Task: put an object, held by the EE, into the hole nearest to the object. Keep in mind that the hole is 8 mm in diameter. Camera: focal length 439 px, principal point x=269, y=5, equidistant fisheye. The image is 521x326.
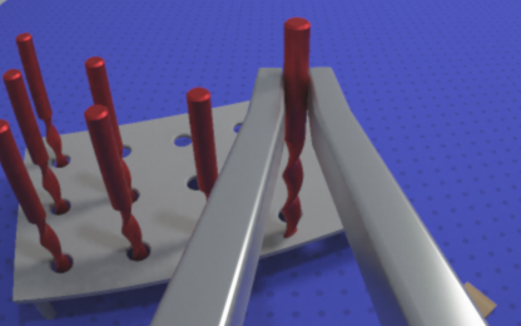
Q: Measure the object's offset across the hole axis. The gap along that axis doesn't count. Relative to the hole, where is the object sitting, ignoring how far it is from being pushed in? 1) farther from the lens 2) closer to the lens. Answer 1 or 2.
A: 2
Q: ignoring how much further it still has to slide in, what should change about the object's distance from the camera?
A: make it farther
